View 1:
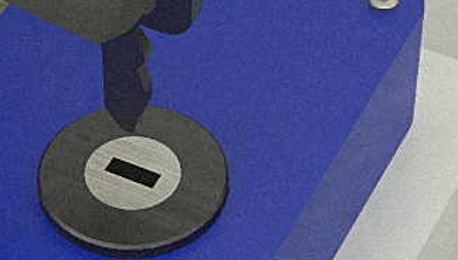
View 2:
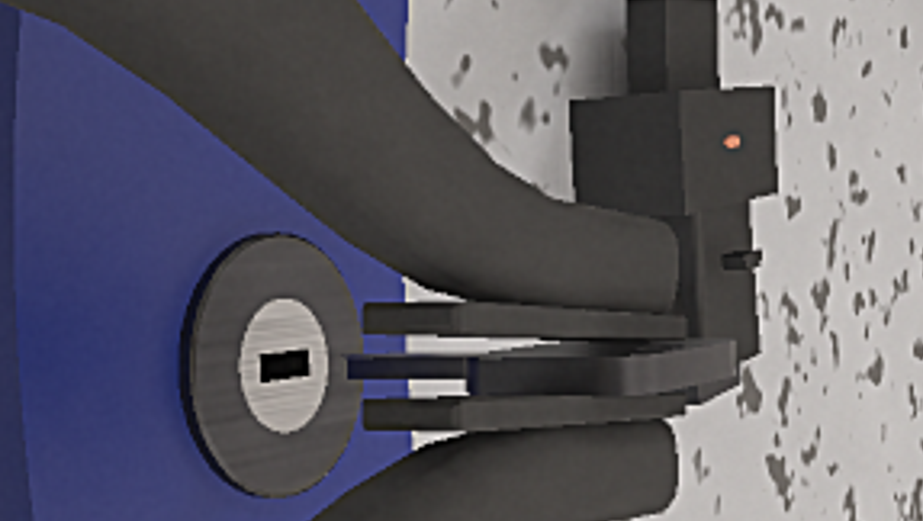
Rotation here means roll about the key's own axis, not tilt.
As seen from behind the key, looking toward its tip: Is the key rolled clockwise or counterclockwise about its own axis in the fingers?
Counterclockwise
